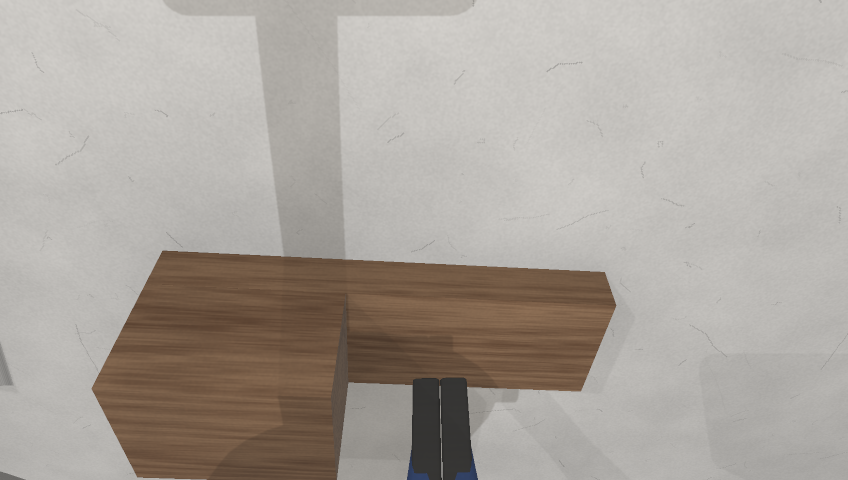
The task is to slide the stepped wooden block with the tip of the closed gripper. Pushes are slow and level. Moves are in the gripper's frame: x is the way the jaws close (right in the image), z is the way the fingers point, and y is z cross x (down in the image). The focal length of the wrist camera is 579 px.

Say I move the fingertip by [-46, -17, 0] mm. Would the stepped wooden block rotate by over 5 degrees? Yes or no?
Yes

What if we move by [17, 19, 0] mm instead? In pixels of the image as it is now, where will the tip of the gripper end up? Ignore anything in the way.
[508, 430]
